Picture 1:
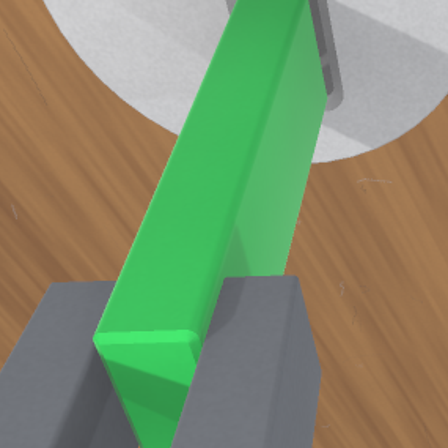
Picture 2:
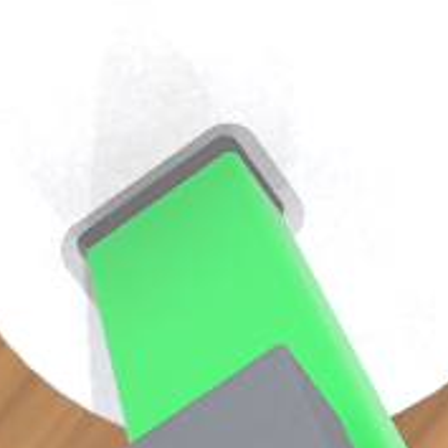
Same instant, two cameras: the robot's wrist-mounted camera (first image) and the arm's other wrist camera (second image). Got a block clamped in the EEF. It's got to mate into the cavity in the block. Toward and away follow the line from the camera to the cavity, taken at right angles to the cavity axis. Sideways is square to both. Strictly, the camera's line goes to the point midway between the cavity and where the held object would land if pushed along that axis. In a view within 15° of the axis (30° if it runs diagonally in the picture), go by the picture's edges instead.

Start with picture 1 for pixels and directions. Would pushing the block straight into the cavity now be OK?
Yes. It's lined up and straight, so guide it straight in.
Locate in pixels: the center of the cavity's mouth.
(285, 44)
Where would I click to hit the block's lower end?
(285, 47)
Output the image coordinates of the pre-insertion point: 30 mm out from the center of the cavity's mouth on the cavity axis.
(254, 136)
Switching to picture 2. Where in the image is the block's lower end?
(183, 236)
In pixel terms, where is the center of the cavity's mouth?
(182, 233)
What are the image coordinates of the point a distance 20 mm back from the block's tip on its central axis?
(207, 298)
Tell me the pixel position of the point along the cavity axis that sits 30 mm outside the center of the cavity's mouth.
(218, 327)
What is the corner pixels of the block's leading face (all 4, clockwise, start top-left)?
(92, 252), (229, 156), (276, 220), (139, 314)
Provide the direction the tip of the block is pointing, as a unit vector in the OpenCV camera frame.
[0.00, -0.39, 0.92]
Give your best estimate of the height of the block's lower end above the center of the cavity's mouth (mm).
1.1
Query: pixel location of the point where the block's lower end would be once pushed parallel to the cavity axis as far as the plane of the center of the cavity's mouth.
(182, 233)
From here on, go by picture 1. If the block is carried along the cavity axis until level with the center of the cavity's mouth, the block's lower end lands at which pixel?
(286, 44)
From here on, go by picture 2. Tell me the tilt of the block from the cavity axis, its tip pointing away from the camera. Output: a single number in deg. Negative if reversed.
0
